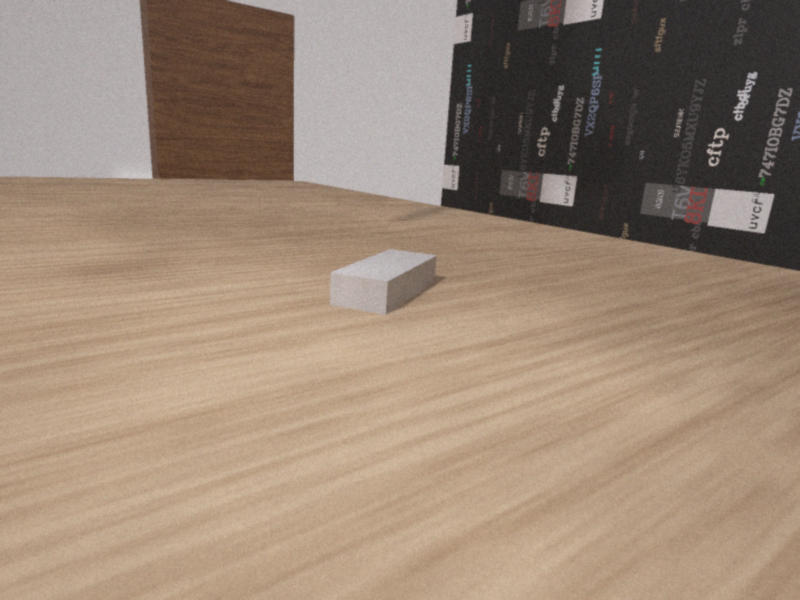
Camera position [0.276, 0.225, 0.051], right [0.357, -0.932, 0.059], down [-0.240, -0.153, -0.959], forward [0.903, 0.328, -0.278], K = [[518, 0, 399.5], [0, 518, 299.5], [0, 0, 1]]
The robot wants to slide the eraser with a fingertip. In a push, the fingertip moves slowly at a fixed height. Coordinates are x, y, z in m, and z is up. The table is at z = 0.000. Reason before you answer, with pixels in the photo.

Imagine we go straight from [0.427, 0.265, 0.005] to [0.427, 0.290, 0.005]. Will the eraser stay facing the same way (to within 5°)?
Center of mass: [388, 277]
Path: [446, 305] to [373, 293]
Looking along the push, its line passes 0.020 m left of the center of mass.
Pushing on the left turns it clockwise.
Answer: No
